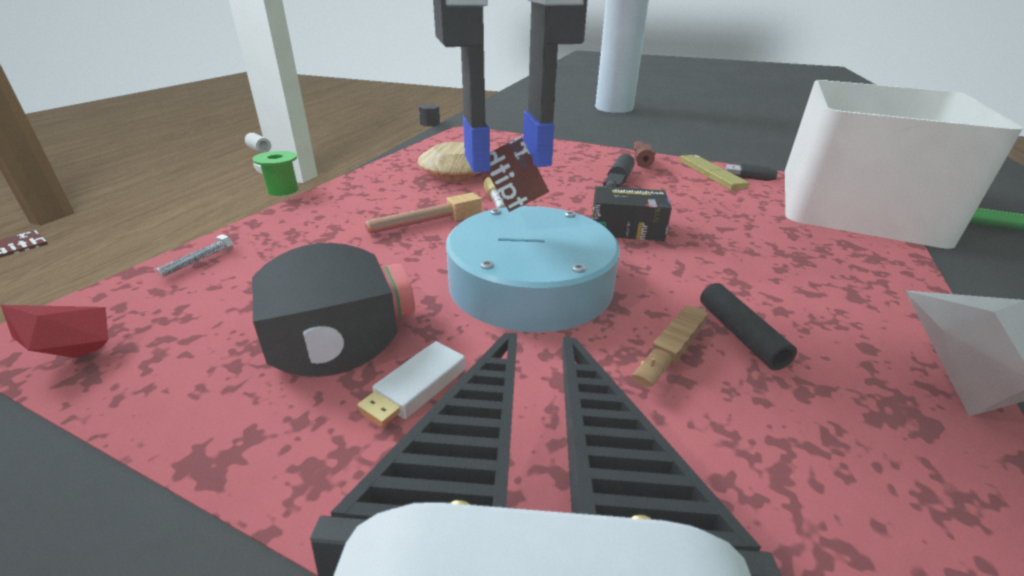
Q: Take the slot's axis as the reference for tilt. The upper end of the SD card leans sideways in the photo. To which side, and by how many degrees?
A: Left, 30°
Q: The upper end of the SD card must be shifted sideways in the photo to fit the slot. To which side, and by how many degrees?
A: Right, 30°
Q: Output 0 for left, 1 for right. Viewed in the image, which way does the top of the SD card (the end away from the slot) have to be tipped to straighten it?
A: 1
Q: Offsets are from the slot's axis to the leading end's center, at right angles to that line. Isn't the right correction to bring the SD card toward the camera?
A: Yes
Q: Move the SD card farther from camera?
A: No
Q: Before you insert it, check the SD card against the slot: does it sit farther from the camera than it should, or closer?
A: Farther
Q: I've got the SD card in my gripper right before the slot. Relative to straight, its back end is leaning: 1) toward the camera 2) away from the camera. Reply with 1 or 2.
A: 2
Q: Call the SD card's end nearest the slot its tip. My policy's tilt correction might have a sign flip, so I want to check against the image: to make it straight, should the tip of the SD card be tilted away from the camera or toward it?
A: The tip should be tilted away from the camera.
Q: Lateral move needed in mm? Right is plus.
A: -3 mm
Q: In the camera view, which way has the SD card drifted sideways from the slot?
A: To the right
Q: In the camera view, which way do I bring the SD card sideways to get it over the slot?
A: To the left
